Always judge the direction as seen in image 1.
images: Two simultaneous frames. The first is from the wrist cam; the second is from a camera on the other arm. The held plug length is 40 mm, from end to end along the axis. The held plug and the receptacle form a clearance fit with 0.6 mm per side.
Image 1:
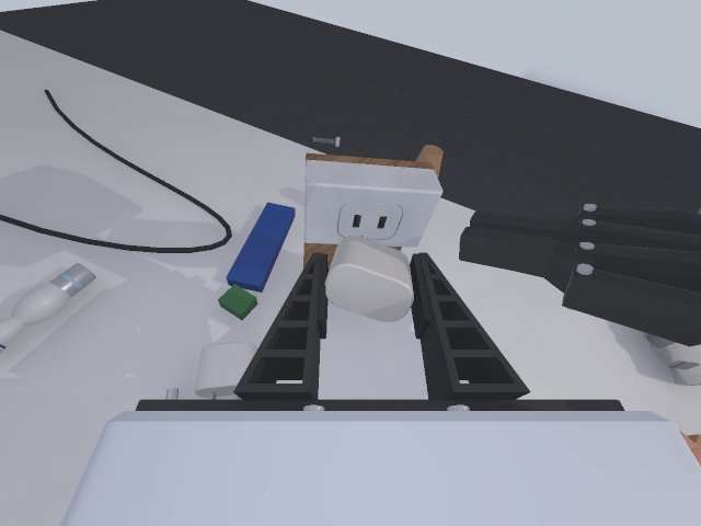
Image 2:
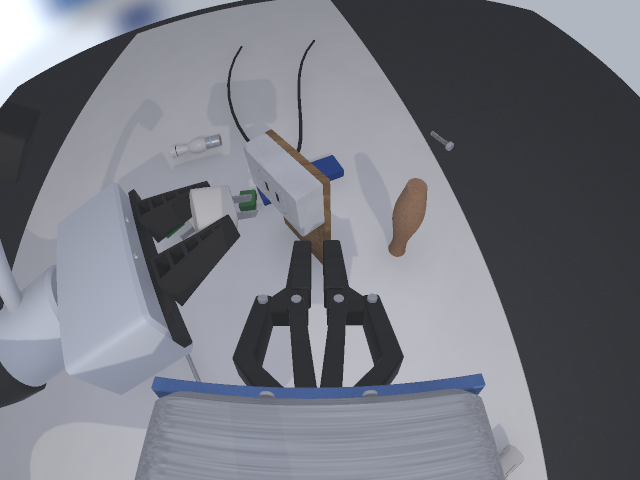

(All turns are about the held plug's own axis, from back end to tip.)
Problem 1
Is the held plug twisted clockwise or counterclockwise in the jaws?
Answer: clockwise
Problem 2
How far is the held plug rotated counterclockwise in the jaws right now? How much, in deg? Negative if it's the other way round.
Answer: -19
